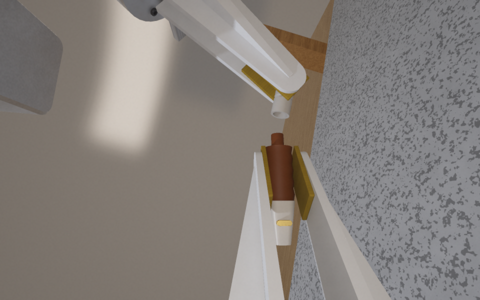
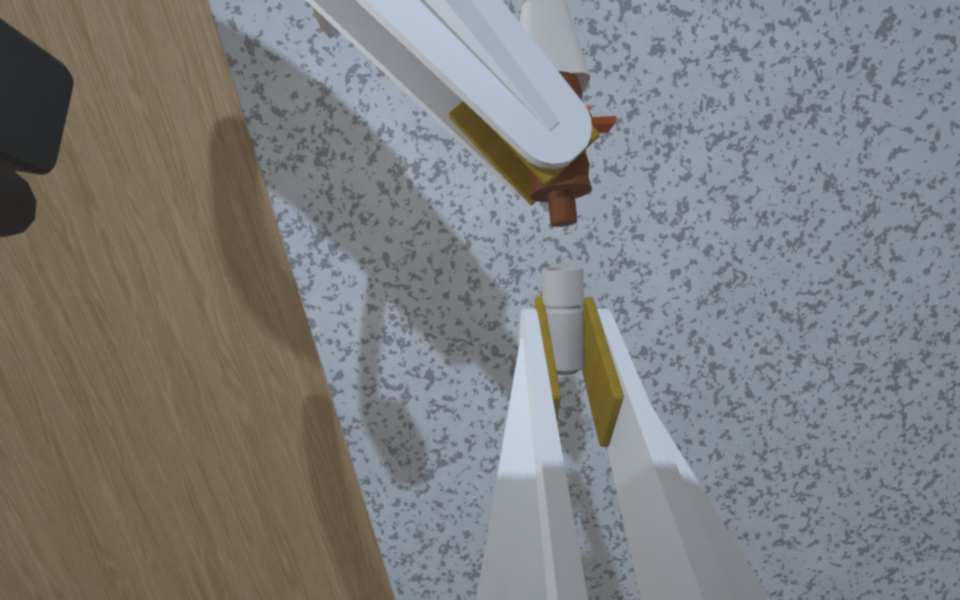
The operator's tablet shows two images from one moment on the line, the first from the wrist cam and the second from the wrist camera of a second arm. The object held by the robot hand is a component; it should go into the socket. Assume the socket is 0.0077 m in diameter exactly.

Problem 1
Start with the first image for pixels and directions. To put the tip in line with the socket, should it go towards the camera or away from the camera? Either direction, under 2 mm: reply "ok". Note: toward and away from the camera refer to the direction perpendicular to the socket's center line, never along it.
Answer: ok
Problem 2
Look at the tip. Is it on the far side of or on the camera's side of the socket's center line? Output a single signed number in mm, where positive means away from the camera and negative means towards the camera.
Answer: 1
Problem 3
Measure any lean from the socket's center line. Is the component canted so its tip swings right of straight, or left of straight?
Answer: Left
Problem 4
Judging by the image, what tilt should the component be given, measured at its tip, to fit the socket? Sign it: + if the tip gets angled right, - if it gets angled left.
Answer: 14°
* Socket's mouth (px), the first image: [279, 114]
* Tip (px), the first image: [277, 134]
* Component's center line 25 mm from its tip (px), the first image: [279, 180]
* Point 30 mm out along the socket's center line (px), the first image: [268, 167]
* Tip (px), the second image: [563, 223]
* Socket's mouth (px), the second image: [562, 268]
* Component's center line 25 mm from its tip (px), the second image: [554, 126]
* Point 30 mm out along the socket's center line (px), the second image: [559, 143]
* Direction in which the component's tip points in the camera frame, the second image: [0.08, 0.99, -0.07]
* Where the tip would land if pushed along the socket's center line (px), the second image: [565, 268]
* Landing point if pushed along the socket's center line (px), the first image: [281, 115]
